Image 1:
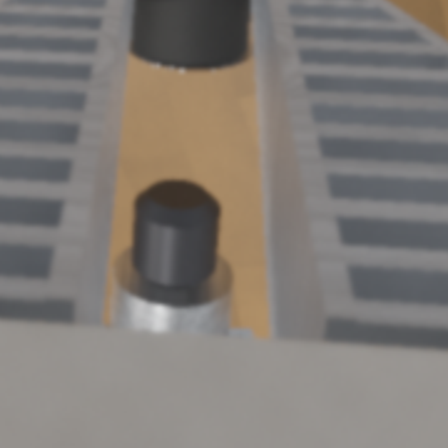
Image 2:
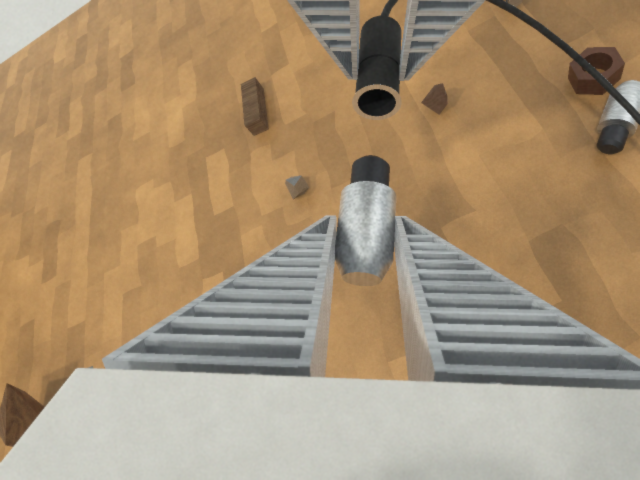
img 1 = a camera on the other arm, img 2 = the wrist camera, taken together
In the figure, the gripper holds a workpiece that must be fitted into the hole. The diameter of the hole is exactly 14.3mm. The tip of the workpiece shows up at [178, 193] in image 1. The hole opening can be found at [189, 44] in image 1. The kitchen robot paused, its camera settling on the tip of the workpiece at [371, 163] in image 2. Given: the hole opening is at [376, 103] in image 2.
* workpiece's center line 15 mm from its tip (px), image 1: [172, 277]
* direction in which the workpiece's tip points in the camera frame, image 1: [0.02, -0.94, -0.35]
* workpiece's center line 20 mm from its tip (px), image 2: [367, 211]
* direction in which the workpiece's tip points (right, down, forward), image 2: [0.12, -0.91, 0.41]
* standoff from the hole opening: 25.6 mm
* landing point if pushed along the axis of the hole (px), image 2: [374, 107]
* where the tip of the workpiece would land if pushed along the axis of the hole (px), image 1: [185, 38]

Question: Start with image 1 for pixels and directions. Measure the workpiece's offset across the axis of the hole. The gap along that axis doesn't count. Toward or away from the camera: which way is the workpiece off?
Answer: Away from the camera

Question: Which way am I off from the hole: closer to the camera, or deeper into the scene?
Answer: Deeper into the scene.

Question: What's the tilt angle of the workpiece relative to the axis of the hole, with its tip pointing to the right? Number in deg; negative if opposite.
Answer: 1
